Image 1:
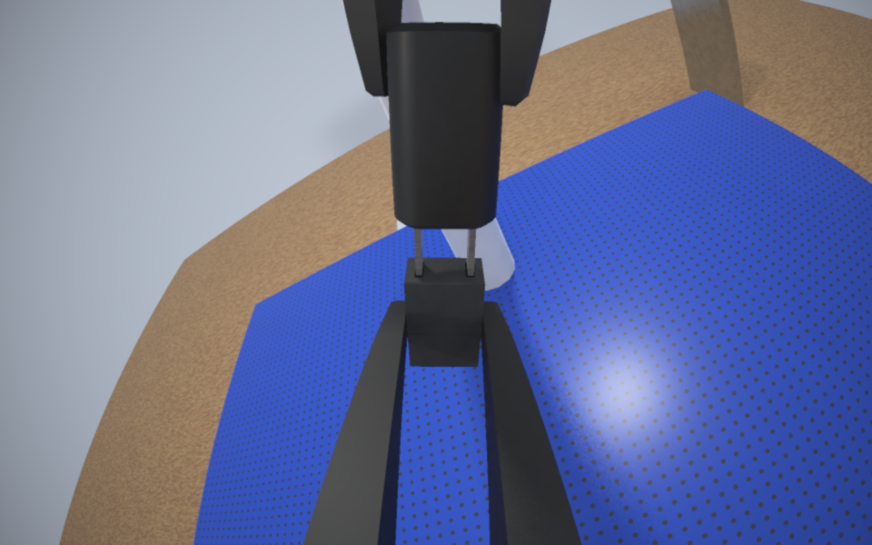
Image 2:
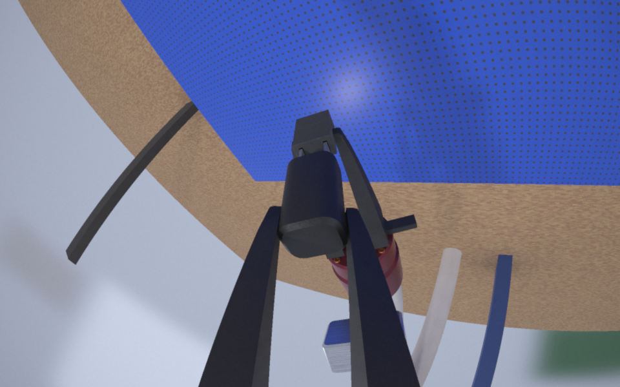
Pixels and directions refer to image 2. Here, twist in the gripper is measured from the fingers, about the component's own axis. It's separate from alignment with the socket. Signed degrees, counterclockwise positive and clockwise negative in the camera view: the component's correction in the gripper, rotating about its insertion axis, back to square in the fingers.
-21°
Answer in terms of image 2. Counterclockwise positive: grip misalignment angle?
+21°
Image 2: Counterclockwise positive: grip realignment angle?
-21°
